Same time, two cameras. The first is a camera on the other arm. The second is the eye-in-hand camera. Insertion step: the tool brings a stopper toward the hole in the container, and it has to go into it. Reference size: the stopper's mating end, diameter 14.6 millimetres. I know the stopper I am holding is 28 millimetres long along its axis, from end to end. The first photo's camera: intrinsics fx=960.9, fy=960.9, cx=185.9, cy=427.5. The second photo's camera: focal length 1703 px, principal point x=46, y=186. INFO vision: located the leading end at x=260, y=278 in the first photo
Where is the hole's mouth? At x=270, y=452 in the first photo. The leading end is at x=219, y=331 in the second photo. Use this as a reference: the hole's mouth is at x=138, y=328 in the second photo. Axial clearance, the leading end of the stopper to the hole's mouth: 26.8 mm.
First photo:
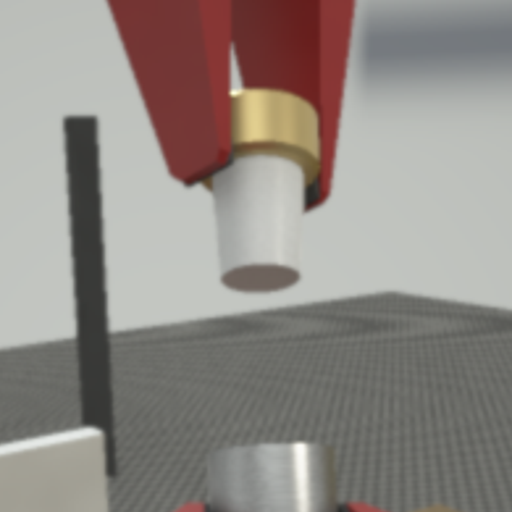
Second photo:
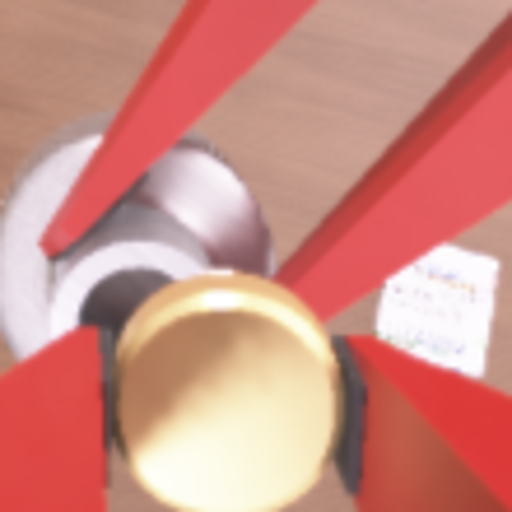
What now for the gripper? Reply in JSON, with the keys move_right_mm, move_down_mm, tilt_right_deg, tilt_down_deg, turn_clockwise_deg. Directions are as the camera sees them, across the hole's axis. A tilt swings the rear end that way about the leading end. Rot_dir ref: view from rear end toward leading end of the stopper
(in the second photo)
{"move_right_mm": -7.5, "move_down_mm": 5.8, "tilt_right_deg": 3, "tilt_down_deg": -1, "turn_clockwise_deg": 0}
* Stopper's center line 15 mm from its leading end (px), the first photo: x=257, y=192
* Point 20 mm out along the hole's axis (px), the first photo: x=264, y=335
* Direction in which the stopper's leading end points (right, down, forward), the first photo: [0.01, 0.98, -0.22]
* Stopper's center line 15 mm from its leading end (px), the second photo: x=222, y=370
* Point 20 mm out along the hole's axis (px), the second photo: x=144, y=369
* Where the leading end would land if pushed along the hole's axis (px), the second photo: x=202, y=280
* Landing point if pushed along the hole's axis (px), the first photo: x=269, y=444
